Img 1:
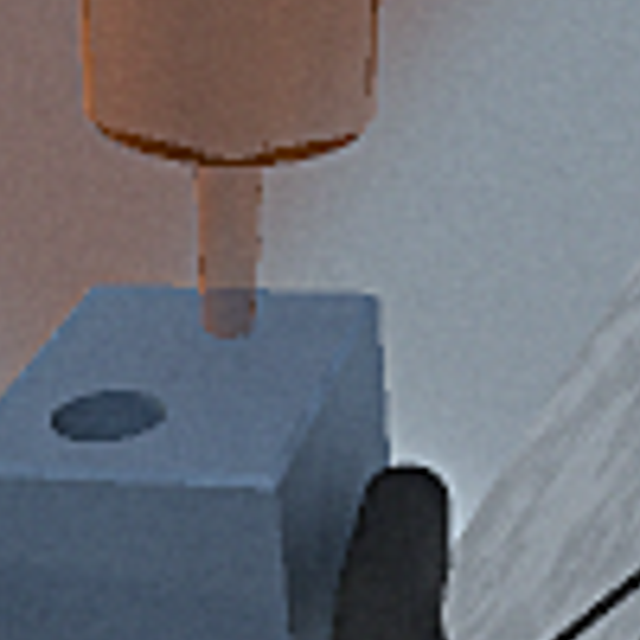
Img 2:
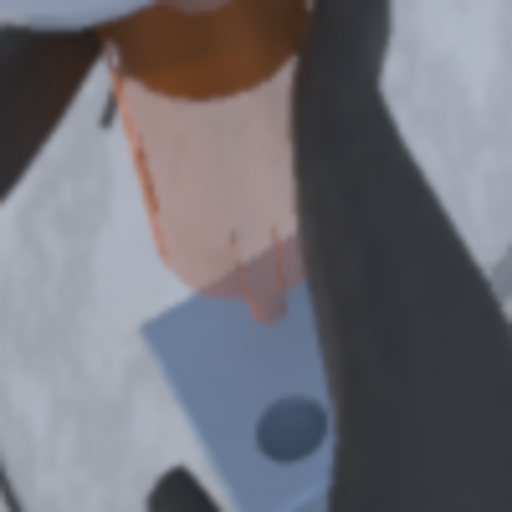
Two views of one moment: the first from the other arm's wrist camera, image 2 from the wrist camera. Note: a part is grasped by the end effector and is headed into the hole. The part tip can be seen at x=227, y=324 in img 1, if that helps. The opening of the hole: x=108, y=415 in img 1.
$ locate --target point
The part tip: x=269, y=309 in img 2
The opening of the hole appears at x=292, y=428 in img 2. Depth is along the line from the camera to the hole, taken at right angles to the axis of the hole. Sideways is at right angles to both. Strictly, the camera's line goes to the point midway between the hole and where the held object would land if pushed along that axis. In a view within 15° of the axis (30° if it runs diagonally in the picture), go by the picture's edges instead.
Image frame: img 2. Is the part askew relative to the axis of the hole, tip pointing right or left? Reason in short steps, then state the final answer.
Tip at x=269, y=309
30 mm back along its center line: x=233, y=136
If it were straight, that would be at x=186, y=138
The difference has a component of 43.0 px right
At about 10.95 px/mm, that's 43.0 / 10.95 = 3.9 mm
Its back end leans asin(3.9 / 30) = 7° that way, so its tip points left
Answer: Left

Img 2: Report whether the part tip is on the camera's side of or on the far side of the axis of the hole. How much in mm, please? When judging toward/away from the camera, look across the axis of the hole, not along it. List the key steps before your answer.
Img 2: tip at x=269, y=309, hole at x=292, y=428
Img 1: tip at x=227, y=324, hole at x=108, y=415
Let g be the gap along the axis, d the offset away from img 2's camera, and s the offset to the right in img 2
s ≈ 3.2 mm
In img 2 it looks 11.8 mm out along the axis: 0.54 g + 0.84 d - 0.01 s = 11.8
In img 1 it looks 5.2 mm out along the axis: 0.9 g + 0.39 d - 0.19 s = 5.2
Solving: g = 0.5 mm, d = 13.8 mm
Answer: Far side, 13.8 mm

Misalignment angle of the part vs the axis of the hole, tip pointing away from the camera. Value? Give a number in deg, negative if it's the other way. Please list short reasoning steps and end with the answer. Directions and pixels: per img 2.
Tip at x=269, y=309
30 mm back along its center line: x=233, y=136
If it were straight, that would be at x=186, y=138
The difference has a component of 17.0 px towards the camera
At about 8.01 px/mm, that's 17.0 / 8.01 = 2.1 mm
Its back end leans asin(2.1 / 30) = 4° that way, so its tip points away from the camera
Answer: 4
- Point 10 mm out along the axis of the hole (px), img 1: x=90, y=272
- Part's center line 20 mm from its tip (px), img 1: x=230, y=59
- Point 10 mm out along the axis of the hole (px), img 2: x=266, y=377
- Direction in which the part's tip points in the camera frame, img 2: [0.01, 0.71, 0.70]
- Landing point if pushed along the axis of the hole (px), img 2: x=270, y=311
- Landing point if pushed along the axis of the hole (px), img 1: x=228, y=330

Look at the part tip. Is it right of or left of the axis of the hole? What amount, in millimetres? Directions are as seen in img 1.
Right, 8.4 mm

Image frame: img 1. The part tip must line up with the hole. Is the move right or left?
Left

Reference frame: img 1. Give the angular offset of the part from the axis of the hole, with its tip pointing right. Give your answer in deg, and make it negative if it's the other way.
-5

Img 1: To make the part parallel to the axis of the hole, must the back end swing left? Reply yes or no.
Yes

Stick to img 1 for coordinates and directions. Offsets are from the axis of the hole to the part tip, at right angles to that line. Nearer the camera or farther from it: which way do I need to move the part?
Nearer the camera.

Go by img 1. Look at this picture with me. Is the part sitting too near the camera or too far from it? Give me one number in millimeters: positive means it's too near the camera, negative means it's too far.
-11.3 mm
